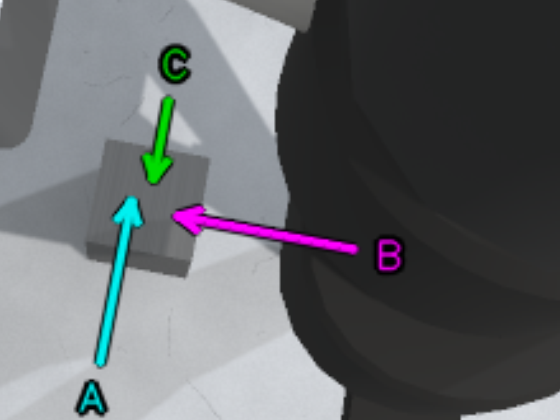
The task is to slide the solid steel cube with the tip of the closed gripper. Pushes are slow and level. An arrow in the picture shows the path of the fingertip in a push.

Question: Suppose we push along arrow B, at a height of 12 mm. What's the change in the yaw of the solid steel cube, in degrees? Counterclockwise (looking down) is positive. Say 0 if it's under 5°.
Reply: 0

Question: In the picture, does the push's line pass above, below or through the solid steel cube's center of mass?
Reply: Through it

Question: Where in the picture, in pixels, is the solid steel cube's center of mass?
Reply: (147, 210)

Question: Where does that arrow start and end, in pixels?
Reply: From (353, 249) to (178, 216)
